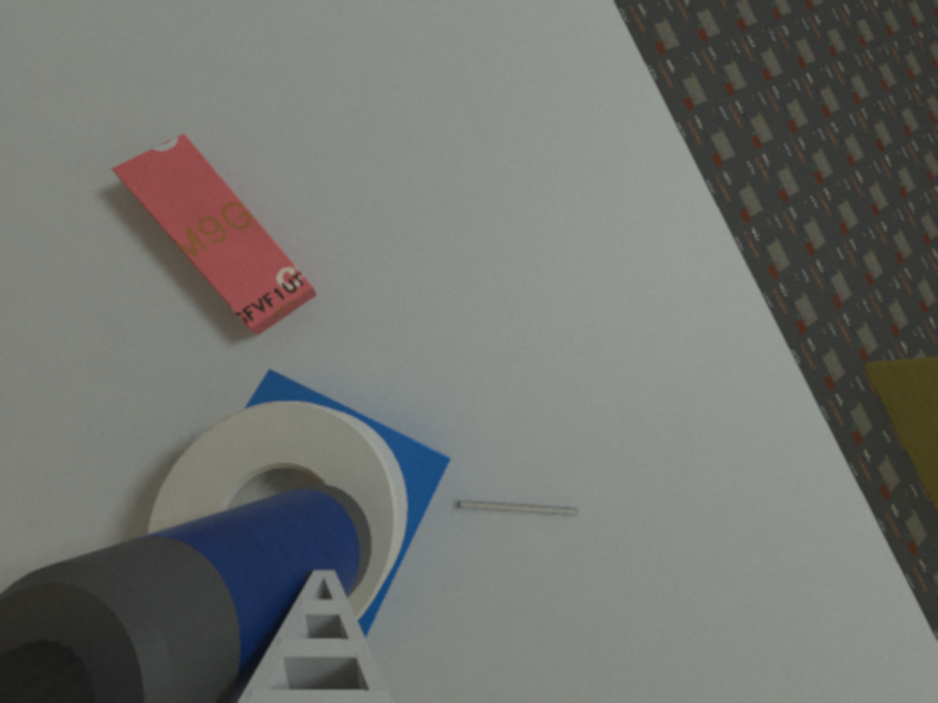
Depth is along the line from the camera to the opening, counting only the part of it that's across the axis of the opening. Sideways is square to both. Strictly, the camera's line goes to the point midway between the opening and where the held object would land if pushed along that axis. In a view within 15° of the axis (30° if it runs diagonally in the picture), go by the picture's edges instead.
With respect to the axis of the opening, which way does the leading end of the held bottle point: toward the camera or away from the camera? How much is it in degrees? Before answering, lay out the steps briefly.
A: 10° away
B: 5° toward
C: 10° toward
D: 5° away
If it were straight, the held bottle would be seen about 22° from end-on
It's seen about 32° from end-on
Its rear end leans 32 - 22 = 10° away from the camera, so its leading end points toward the camera
=> C
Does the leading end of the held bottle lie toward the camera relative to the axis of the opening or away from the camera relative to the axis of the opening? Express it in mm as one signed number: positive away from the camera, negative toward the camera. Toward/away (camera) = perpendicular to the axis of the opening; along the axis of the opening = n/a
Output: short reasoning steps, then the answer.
Leading end at (319, 542), opening at (275, 526)
Gap along the axis ≈ 7.1 mm
Pushed straight in, it lands at (326, 537)
Its miss has a component of 44.6 px toward the camera
Scale that way ≈ 3.21 px/mm
Offset = 44.6 / 3.21 = 13.9 mm
=> -13.9
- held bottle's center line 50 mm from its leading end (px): (178, 628)
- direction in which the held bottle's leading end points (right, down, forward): [0.14, 0.17, 0.98]
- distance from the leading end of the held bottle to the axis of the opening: 17.6 mm
